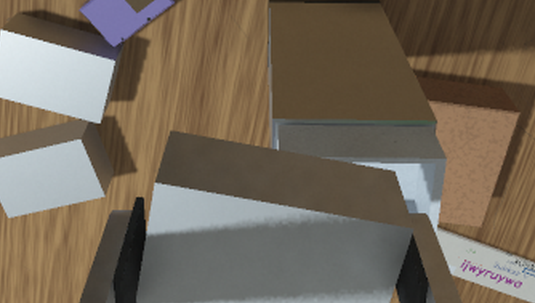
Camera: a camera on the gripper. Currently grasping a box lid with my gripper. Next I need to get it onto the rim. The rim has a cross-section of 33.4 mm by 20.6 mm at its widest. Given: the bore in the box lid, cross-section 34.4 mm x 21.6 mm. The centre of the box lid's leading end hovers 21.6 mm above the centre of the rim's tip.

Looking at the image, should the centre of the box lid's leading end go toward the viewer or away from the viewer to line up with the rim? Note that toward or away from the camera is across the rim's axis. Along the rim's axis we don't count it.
away

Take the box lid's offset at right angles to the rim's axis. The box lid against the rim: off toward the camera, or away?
toward the camera
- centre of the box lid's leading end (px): (268, 211)
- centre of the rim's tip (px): (359, 200)

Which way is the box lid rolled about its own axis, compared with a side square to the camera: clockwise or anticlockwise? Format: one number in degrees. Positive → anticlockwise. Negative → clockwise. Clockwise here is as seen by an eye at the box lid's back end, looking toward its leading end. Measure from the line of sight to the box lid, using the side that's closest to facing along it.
-11
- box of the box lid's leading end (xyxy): [150, 129, 394, 287]
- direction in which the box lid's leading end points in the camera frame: [0.03, -0.35, 0.94]
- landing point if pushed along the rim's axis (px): (267, 143)
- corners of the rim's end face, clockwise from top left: (279, 156), (446, 158), (435, 241), (277, 239)

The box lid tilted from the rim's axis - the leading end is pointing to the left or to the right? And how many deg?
0 deg

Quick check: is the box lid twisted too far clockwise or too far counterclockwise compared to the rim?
clockwise

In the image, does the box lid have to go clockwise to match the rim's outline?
No.

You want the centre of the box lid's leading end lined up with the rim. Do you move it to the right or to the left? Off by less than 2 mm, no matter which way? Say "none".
right

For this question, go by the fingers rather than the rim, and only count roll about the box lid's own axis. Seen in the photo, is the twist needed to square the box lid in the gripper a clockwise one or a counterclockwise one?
It's a counterclockwise twist.
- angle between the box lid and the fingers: 4 deg
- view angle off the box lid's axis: 35 deg
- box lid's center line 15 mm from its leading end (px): (268, 271)
